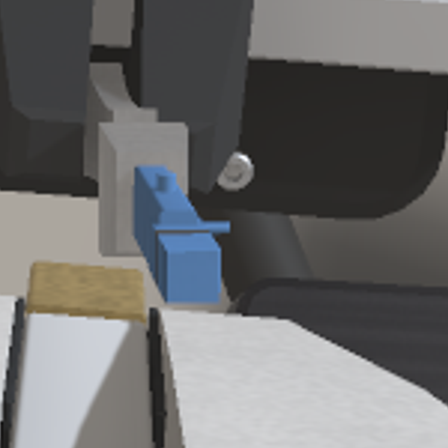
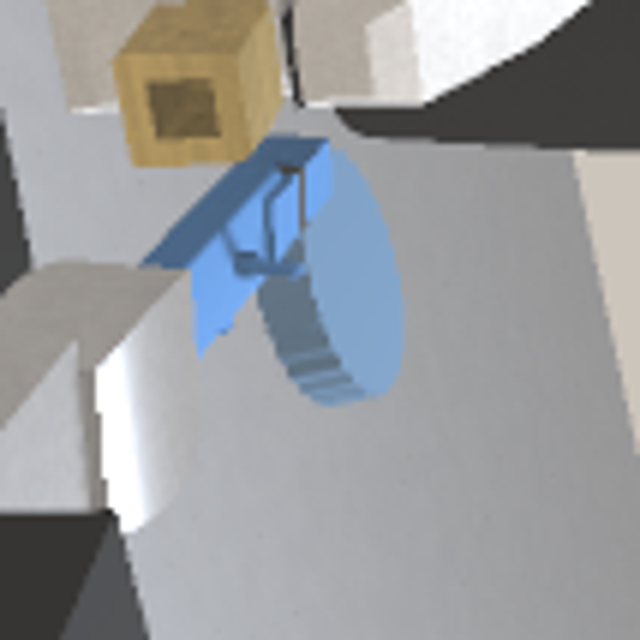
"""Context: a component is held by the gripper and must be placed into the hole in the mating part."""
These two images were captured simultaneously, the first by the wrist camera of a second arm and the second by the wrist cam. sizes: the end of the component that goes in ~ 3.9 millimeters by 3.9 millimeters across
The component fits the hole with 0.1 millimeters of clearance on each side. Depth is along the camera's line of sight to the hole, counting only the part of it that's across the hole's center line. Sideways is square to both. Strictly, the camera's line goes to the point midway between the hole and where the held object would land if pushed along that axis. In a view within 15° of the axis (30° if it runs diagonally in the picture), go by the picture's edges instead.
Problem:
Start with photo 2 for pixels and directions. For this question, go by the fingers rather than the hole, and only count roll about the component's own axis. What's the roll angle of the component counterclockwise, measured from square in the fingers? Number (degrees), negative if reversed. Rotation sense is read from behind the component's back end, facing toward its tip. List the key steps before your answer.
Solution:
Across its tip, its midline runs from x=272, y=161 to x=331, y=165
Square in the fingers, that would run from x=272, y=163 to x=331, y=163
So it's rolled about 4° clockwise
Answer: -4
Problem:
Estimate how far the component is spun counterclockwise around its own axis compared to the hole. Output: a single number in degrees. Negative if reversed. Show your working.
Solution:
Across its tip, its midline runs from x=272, y=161 to x=331, y=165
Matched to the hole, that would run from x=272, y=163 to x=331, y=163
So it's rolled about 4° clockwise
Answer: -4
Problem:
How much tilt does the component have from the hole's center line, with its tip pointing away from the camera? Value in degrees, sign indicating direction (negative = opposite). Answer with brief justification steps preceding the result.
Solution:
If it were straight, the component would be seen about 29° from end-on
It's seen about 28° from end-on
Its back end leans 29 - 28 = 1° towards the camera, so its tip points away from the camera
Answer: 1
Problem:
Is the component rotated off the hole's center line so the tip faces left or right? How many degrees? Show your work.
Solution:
Tip at x=301, y=163
30 mm back along its center line: x=110, y=375
If it were straight, that would be at x=170, y=420
The difference has a component of 74.9 px left
At about 20.15 px/mm, that's 74.9 / 20.15 = 3.7 mm
Its back end leans asin(3.7 / 30) = 7° that way, so its tip points right
Answer: 7° right
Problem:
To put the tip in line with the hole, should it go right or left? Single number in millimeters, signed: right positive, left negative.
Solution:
-8.1
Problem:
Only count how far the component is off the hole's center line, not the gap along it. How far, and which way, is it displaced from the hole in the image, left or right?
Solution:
8.1 mm right
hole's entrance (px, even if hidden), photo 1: x=82, y=318
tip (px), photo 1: x=193, y=277
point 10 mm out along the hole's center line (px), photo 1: x=84, y=273
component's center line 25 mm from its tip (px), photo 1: x=151, y=204
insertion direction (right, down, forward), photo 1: [-0.04, 0.20, -0.98]
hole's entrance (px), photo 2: x=183, y=110
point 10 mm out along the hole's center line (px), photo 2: x=137, y=180
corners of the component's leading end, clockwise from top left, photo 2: x=270, y=132, x=330, y=137, x=332, y=193, x=273, y=189
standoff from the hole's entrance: 1.7 mm
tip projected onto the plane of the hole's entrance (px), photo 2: x=307, y=152
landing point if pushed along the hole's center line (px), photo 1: x=194, y=284
